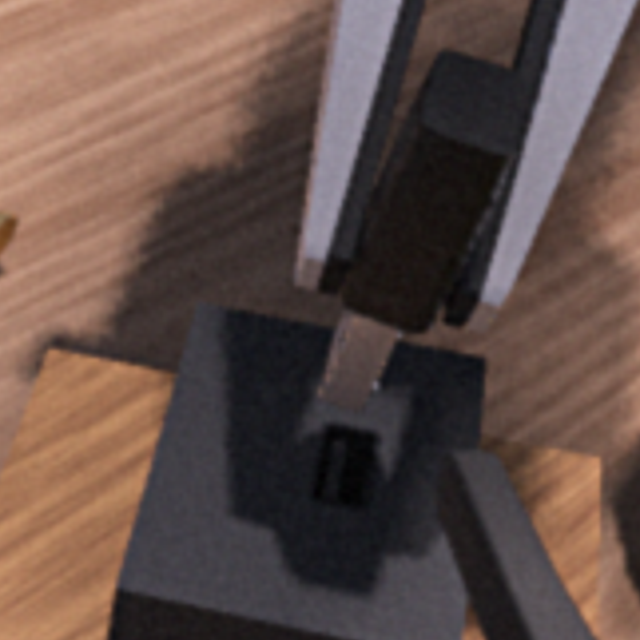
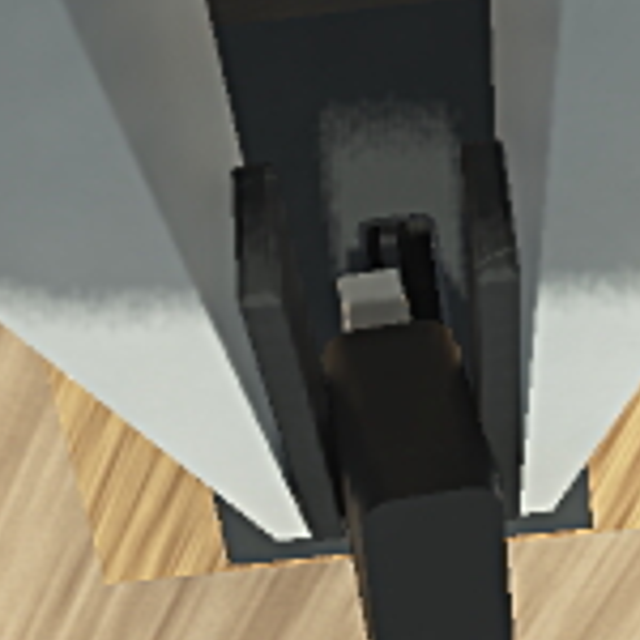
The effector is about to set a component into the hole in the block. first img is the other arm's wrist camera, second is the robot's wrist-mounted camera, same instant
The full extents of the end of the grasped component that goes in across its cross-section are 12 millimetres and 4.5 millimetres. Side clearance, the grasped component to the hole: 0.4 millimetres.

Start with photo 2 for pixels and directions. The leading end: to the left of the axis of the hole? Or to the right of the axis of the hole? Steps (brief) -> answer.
Leading end at (375, 340), hole at (406, 292)
Gap along the axis ≈ 10.0 mm
Pushed straight in, it lands at (378, 276)
Its miss has a component of 28.1 px left
Scale that way ≈ 12.32 px/mm
Offset = 28.1 / 12.32 = 2.3 mm
=> left
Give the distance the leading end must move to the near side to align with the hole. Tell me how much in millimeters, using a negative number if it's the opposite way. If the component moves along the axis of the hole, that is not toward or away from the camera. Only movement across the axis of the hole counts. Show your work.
Photo 2: leading end at (375, 340), hole at (406, 292)
Photo 1: leading end at (347, 374), hole at (345, 465)
Let g be the gap along the axis, d the offset away from photo 2's camera, and s the offset to the right in photo 2
s ≈ -2.3 mm
In photo 2 it looks 3.7 mm out along the axis: 0.49 g + 0.87 d + 0.01 s = 3.7
In photo 1 it looks 8.9 mm out along the axis: 0.79 g - 0.61 d - 0.07 s = 8.9
Solving: g = 10.0 mm, d = -1.4 mm
=> -1.4
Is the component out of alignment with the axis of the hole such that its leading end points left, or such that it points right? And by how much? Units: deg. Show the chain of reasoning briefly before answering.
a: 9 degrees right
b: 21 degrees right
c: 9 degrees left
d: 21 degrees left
Leading end at (375, 340)
30 mm back along its center line: (436, 583)
If it were straight, that would be at (363, 592)
The difference has a component of 73.3 px right
At about 16.31 px/mm, that's 73.3 / 16.31 = 4.5 mm
Its tail end leans asin(4.5 / 30) = 9° that way, so its leading end points left
=> c
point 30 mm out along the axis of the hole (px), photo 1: (412, 214)
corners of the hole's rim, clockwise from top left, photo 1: (326, 423), (376, 433), (365, 509), (312, 498)
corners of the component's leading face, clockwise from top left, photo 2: (337, 275), (397, 266), (411, 401), (354, 410)
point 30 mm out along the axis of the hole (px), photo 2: (401, 513)
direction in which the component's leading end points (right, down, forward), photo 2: [-0.17, -0.48, 0.86]
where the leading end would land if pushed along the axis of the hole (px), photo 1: (327, 451)
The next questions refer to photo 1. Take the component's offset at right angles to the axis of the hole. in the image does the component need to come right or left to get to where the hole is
right
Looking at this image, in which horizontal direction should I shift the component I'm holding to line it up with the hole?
To the right.
